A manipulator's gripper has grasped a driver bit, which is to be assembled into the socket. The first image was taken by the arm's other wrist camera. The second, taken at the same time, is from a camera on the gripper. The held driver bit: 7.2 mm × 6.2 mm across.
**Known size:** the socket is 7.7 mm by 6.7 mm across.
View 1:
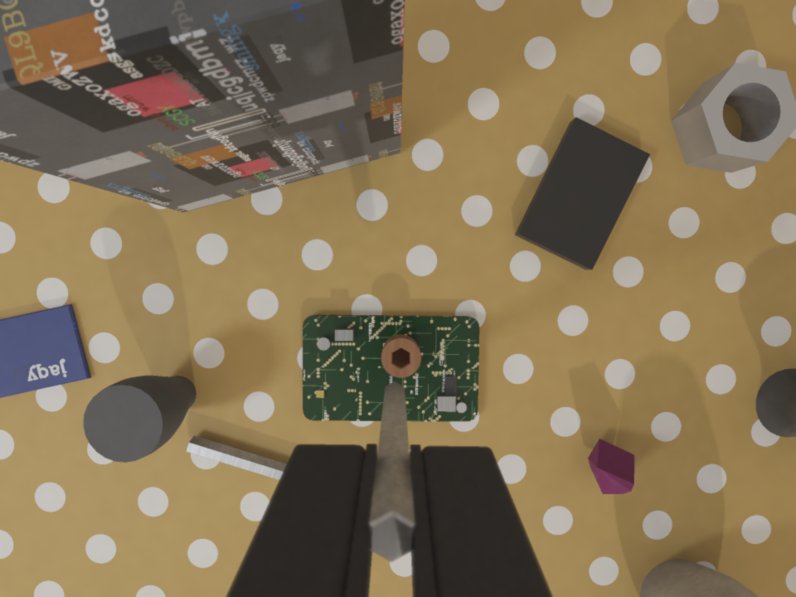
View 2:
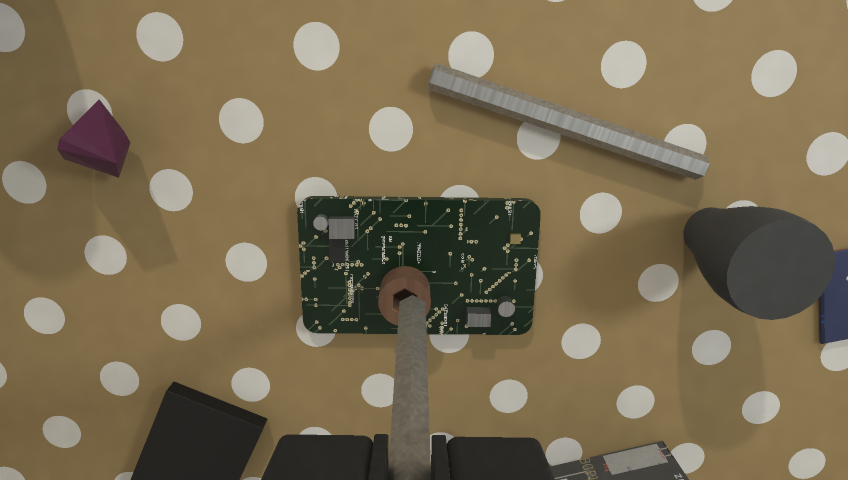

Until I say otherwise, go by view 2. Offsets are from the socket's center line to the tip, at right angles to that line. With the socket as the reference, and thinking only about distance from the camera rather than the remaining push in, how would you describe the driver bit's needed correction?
Further from the camera
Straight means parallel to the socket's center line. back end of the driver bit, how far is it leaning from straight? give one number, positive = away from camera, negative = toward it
+2°
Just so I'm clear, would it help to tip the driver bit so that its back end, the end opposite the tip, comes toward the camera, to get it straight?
Yes
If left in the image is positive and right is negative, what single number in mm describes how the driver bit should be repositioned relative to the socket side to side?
+2.1 mm
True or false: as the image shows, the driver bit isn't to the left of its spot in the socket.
True
